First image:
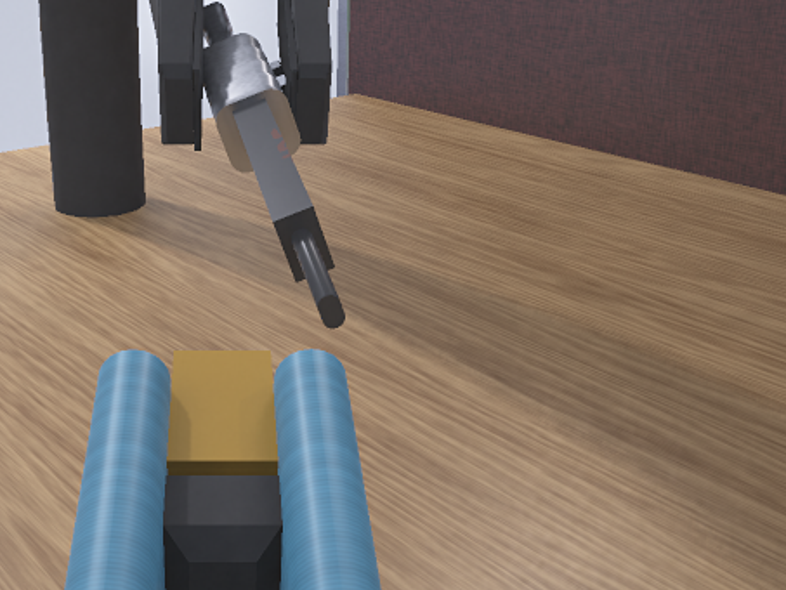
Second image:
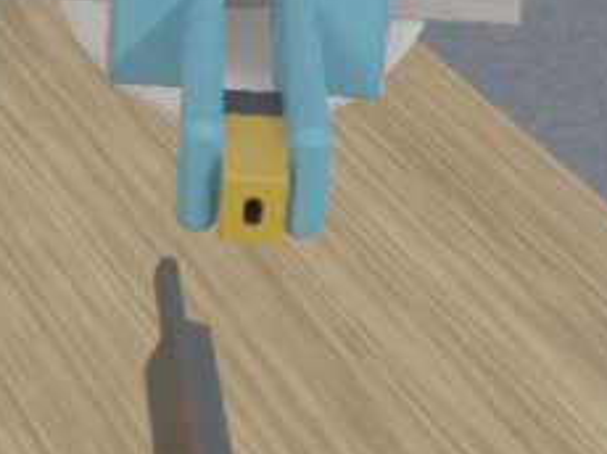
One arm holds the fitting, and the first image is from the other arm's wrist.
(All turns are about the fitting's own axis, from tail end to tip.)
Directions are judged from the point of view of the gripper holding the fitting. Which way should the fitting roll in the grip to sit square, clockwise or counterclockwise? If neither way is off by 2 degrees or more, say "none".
Counterclockwise
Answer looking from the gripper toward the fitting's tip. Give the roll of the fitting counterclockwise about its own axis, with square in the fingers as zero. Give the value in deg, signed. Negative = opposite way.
-20
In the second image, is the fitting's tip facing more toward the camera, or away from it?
Away
